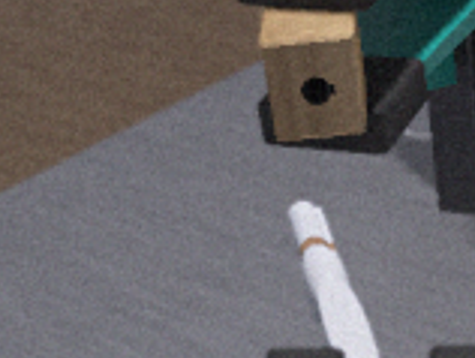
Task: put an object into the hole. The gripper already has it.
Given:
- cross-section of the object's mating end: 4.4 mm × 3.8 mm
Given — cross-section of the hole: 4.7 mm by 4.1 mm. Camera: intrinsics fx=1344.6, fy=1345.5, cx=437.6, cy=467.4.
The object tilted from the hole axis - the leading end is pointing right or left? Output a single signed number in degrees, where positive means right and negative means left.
-10.9
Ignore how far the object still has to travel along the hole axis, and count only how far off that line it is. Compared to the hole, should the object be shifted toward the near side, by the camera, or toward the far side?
Toward the near side, 4 mm.
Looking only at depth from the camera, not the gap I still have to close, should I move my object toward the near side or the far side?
Toward the near side.
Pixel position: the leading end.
[302, 214]
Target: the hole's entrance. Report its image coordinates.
[316, 91]
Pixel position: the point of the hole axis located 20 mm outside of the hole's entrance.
[312, 155]
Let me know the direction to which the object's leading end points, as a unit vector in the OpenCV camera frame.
[-0.23, -0.61, 0.76]
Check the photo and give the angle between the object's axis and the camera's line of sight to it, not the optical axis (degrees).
28.9°
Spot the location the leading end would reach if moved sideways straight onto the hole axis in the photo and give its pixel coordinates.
[309, 190]
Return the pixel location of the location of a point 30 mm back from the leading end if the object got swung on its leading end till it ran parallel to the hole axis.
[293, 346]
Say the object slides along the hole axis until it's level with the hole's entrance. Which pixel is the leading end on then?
[309, 113]
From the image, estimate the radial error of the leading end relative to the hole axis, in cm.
0.4 cm
